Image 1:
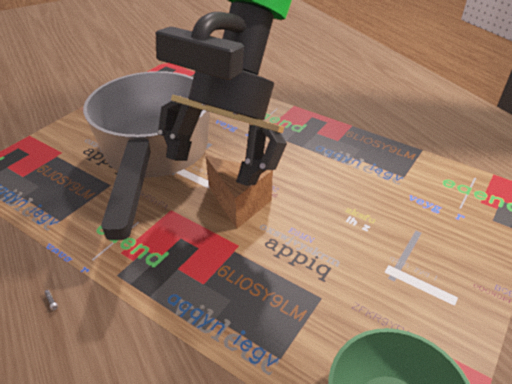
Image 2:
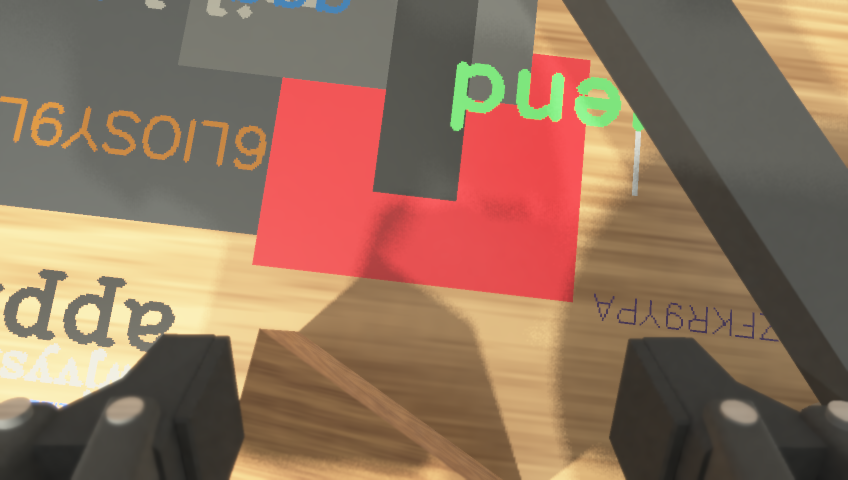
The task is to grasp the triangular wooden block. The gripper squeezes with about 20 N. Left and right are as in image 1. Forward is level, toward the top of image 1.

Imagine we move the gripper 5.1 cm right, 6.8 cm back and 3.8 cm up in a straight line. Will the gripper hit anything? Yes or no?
No
